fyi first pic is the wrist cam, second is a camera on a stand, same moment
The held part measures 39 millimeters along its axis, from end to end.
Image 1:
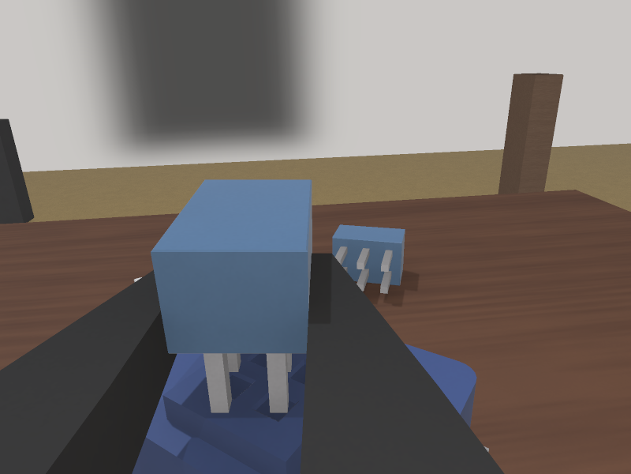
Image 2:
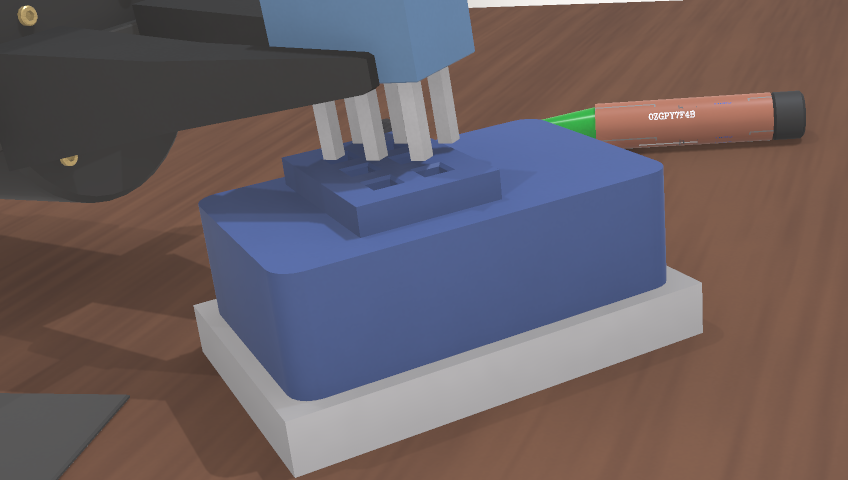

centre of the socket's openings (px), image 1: (286, 364)
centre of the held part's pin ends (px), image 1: (257, 366)
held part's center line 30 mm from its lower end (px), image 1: (249, 250)
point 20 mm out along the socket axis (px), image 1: (282, 289)
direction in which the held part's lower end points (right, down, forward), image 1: [0.00, 0.91, 0.42]
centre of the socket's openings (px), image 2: (384, 163)
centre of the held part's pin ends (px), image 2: (391, 149)
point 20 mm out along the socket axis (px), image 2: (373, 75)
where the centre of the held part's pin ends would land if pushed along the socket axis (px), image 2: (391, 153)
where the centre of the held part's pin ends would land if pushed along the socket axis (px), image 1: (258, 370)

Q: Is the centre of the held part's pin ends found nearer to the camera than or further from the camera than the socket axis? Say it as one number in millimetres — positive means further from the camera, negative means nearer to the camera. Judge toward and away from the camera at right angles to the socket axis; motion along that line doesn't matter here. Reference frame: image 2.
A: 6.6

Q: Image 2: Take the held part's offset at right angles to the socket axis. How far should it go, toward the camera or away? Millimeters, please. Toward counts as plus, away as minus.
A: +6.6 mm

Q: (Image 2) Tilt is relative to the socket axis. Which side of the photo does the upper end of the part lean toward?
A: The left.

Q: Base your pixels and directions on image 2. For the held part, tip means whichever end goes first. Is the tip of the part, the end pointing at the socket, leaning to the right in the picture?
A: Yes

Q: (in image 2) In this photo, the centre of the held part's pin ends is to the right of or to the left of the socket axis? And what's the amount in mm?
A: right, 1.9 mm

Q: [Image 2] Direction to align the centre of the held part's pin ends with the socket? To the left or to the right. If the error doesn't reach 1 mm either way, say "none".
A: left

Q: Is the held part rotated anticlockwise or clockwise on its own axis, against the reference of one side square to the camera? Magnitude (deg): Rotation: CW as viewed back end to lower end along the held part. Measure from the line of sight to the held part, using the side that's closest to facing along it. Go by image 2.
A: clockwise, 35.5°

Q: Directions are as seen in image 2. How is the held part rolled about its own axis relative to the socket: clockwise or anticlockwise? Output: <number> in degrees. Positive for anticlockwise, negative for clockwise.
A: 32.7

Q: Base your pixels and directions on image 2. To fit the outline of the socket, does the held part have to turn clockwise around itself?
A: yes

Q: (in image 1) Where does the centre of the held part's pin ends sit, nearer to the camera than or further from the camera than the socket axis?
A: nearer

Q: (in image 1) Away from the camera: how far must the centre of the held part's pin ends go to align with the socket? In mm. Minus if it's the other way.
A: 1.3
